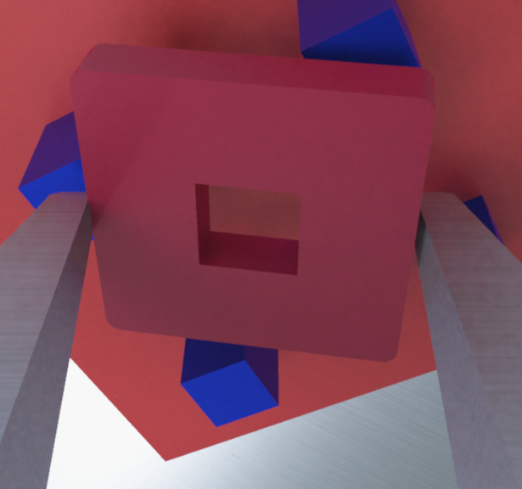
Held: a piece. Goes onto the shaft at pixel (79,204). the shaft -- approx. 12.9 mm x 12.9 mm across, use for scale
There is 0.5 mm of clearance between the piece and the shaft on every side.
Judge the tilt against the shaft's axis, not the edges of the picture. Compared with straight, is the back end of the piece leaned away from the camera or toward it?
Away from the camera
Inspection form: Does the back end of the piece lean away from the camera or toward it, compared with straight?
The back end leans 4° away from the camera.
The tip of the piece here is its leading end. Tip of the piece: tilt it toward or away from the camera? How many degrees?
Away, 4°
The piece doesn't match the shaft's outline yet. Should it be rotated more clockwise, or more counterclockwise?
It should be rotated more counterclockwise.
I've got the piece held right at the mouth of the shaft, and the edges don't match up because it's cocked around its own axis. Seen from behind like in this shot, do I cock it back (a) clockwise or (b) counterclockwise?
b
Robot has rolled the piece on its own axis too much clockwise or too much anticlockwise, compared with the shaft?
clockwise
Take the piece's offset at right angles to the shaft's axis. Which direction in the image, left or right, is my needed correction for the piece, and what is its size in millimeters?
Left, 25.0 mm
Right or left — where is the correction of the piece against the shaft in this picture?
Left
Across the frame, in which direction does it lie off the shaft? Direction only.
right
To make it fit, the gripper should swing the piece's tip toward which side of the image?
Left
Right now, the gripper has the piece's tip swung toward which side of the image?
Right
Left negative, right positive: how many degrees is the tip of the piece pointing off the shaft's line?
8°
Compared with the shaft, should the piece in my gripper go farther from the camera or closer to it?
It should go farther from the camera.
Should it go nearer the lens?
No
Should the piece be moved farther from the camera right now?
Yes
